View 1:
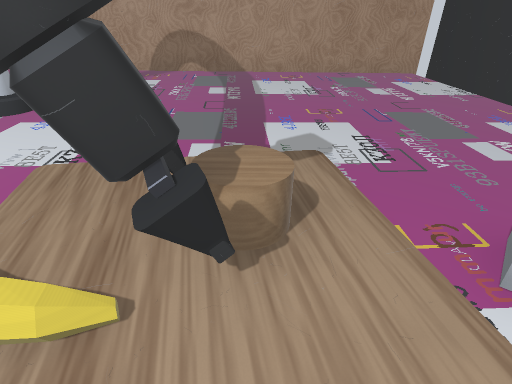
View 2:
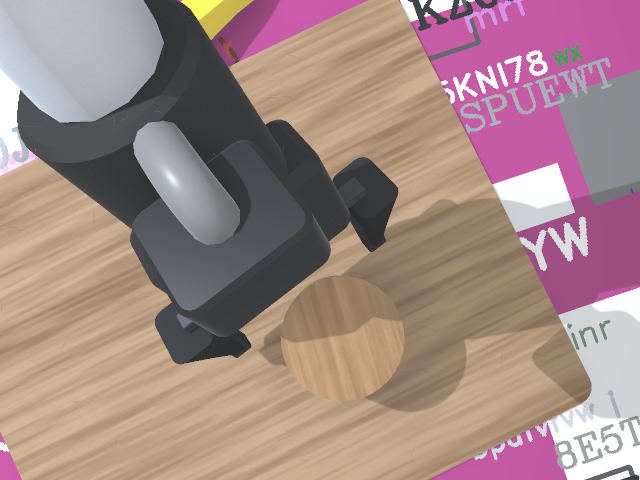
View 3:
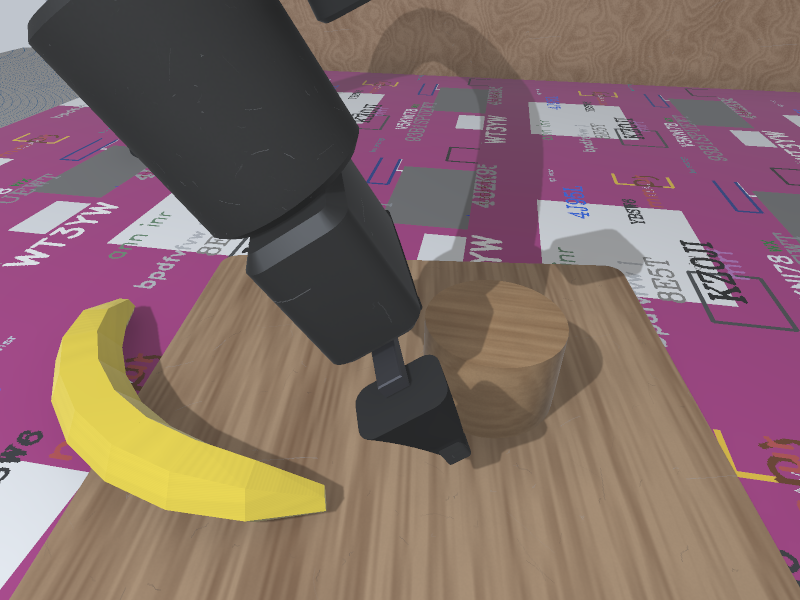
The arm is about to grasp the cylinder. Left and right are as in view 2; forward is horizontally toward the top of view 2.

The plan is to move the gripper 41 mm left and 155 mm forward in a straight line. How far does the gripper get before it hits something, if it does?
About 134 mm
